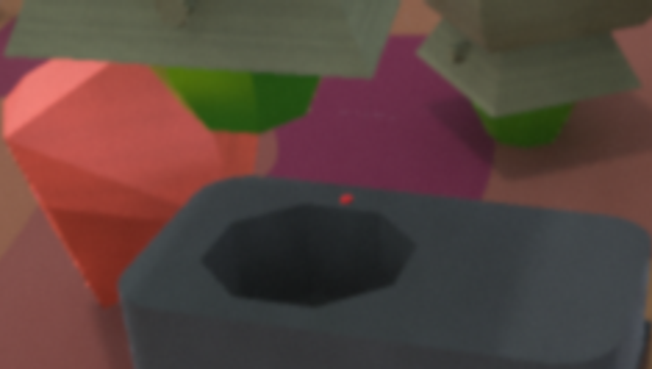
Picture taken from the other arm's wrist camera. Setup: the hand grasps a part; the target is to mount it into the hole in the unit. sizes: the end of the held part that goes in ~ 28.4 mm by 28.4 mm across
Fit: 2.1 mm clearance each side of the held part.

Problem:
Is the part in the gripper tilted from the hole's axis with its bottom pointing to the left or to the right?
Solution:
right
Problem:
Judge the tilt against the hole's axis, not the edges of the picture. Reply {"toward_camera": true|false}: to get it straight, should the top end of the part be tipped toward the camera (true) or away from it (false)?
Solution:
{"toward_camera": false}
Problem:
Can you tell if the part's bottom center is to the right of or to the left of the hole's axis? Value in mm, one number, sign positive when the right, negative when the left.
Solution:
-6.4
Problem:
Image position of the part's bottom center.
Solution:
[251, 96]
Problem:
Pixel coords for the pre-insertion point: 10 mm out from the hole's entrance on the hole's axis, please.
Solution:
[303, 193]
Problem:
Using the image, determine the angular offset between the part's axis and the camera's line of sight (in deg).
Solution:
60
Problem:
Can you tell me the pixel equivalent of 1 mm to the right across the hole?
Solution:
6.2
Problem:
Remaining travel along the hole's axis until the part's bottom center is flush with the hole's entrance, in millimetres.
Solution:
25.9 mm
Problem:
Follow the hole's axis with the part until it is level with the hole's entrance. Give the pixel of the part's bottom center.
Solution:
[269, 260]
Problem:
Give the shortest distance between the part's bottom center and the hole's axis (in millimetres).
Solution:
6.6
